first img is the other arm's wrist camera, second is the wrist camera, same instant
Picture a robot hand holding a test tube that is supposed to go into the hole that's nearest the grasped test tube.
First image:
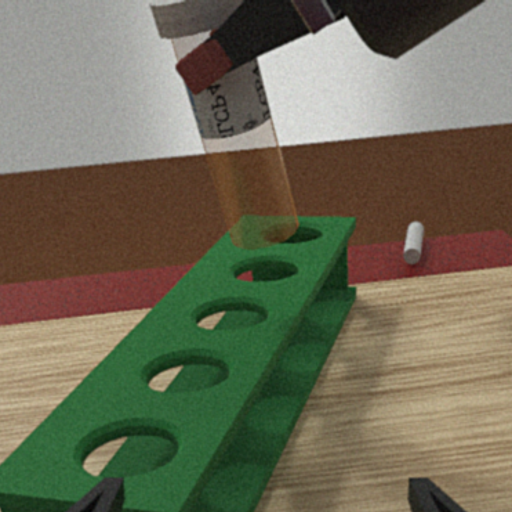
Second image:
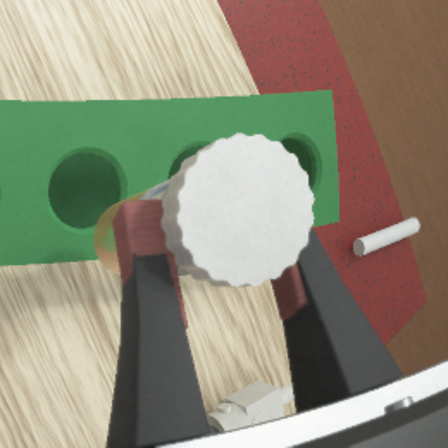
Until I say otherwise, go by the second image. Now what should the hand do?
Swing the test tube's tail end 7° down in the image and 10° away from the camera, pivoting on its leading end. Move the test tube 13.0 mm up in the image and 4.5 mm toward the camera. Then guide it straight in.
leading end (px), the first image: (265, 234)
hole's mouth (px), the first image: (231, 312)
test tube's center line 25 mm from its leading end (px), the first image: (245, 160)
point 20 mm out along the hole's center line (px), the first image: (226, 256)
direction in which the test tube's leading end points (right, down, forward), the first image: [0.25, 0.78, 0.58]
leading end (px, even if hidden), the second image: (131, 238)
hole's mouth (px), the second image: (87, 190)
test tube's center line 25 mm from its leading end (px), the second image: (160, 231)
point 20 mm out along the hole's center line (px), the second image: (112, 191)
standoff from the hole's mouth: 27.0 mm
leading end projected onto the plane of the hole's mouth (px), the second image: (94, 231)
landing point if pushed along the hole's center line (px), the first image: (271, 311)

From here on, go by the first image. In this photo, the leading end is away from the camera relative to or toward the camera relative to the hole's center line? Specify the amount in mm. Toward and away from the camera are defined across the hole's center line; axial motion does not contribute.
toward, 2.2 mm

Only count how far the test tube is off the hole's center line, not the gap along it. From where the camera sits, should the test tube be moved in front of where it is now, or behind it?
behind
